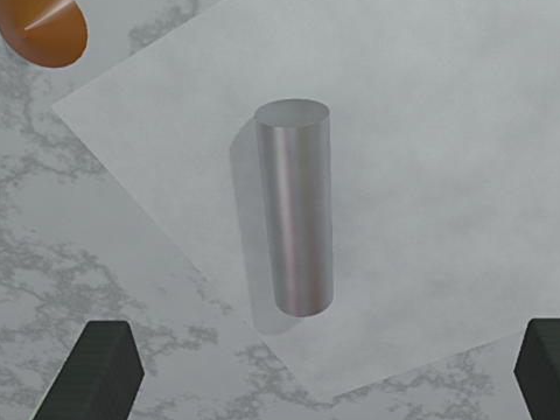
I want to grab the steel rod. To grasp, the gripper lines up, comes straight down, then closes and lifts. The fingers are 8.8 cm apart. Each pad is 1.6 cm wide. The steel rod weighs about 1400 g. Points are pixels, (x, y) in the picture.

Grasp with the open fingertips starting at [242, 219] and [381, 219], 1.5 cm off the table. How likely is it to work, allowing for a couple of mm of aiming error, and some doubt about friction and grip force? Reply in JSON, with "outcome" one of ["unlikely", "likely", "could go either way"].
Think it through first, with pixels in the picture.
Way in: clear.
The fingers overlap it by 2.6 cm from their tips.
Width at the pads: 4.0 cm
Once gripped, the pads press on it head-on.
Weight: about 1400 g
Center of mass: [298, 214], 0.8 cm horizontally from the middle of where it's gripped
The pads can hold that.
Answer: {"outcome": "likely"}
